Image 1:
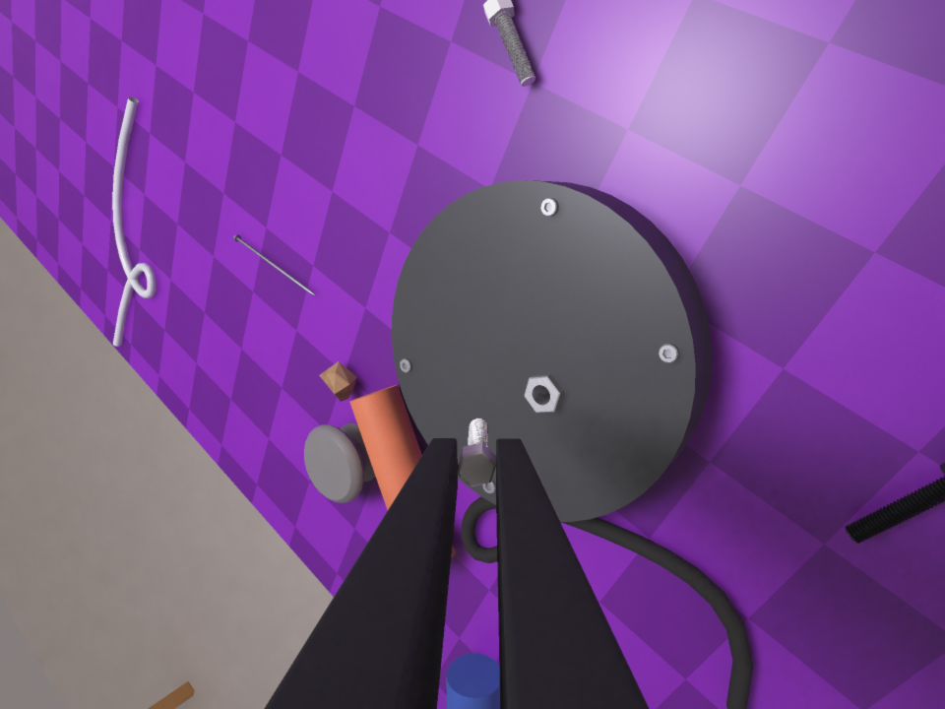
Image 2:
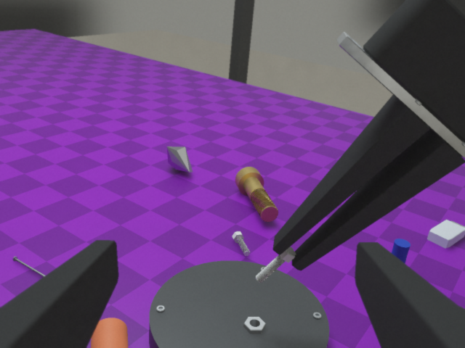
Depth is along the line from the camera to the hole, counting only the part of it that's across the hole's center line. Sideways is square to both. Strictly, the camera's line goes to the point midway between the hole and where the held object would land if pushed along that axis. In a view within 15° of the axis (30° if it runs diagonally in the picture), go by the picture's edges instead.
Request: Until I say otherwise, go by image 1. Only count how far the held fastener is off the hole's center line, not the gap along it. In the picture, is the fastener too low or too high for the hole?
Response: It's too high in the picture.
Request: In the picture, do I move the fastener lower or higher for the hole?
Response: Move it lower in the picture.
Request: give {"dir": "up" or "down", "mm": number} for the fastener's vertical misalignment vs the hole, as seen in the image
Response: {"dir": "up", "mm": 1}
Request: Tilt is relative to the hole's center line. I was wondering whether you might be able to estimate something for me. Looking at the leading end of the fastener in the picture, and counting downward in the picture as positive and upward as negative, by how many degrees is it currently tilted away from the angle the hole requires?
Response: -18°
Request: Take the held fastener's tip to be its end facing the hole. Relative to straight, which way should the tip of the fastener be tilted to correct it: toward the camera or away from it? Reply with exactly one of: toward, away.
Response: toward
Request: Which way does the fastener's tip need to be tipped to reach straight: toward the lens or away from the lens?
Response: Toward the lens, by 30°.
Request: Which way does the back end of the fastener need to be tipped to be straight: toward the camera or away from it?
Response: The back end needs to be tipped away from the camera.
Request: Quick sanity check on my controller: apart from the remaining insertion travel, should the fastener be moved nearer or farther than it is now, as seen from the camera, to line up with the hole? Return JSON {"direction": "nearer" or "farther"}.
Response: {"direction": "nearer"}
